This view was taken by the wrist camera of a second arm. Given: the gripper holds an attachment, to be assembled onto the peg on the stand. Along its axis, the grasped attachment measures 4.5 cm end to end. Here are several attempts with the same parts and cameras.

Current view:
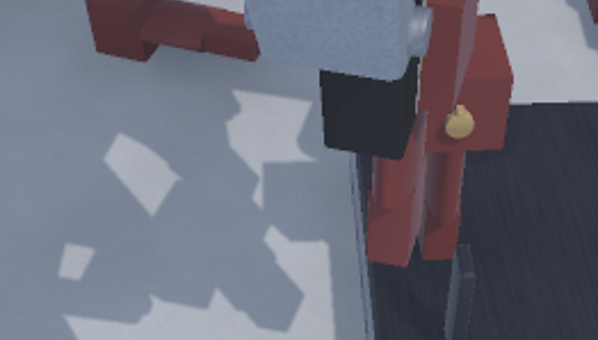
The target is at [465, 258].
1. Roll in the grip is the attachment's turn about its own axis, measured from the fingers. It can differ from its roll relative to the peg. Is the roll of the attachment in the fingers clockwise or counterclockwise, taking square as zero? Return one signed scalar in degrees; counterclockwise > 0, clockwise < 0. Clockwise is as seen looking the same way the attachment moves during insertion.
0
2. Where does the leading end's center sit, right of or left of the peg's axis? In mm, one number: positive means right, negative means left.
-11.8
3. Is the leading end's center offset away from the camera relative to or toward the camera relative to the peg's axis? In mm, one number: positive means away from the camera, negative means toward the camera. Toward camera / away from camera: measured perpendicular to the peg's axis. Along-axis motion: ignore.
-2.1

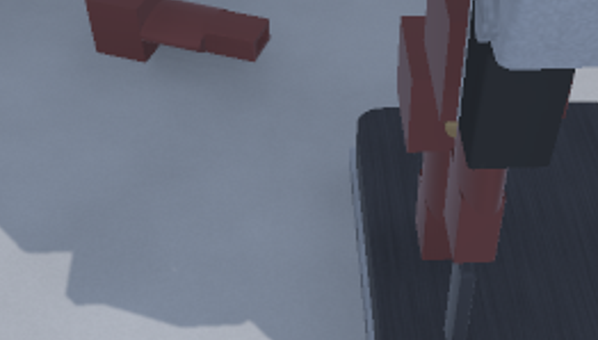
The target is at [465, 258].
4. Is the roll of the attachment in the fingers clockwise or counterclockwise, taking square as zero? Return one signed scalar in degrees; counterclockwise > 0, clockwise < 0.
0
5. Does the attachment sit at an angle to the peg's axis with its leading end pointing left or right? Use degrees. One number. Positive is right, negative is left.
0
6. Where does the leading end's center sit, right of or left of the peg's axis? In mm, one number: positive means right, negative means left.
0.0
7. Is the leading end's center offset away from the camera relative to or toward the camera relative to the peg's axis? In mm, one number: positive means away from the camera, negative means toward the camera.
0.0

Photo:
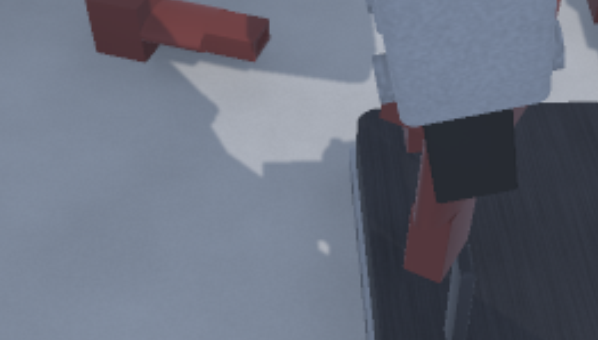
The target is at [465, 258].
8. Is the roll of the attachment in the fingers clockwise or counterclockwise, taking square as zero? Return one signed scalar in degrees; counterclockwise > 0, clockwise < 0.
-31
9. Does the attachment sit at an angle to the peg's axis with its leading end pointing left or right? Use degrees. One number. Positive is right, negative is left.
-3
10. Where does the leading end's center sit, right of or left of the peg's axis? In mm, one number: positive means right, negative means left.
-4.9
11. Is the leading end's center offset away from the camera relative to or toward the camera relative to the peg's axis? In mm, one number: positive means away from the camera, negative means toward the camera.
-1.1

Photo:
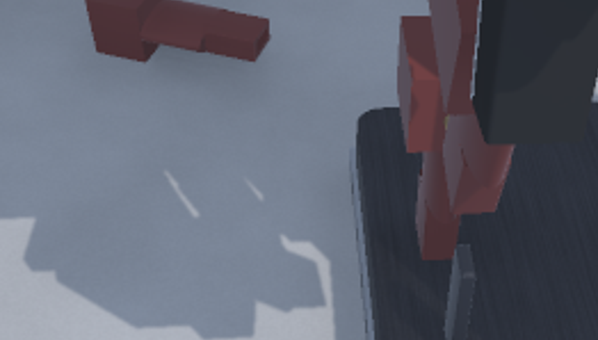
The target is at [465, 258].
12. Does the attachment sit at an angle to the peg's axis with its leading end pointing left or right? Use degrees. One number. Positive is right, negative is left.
-4
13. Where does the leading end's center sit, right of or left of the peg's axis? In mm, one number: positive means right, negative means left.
-1.3
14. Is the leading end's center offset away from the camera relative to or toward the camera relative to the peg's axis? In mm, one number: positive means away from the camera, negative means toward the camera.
-0.4

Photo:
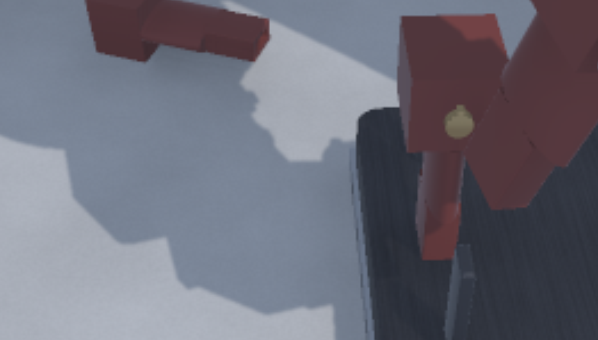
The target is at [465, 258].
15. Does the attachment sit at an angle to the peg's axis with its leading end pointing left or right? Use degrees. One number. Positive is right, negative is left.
-18
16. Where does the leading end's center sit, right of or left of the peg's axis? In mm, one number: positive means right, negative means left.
2.5
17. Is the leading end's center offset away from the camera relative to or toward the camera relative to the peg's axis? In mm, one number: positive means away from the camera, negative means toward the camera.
1.8
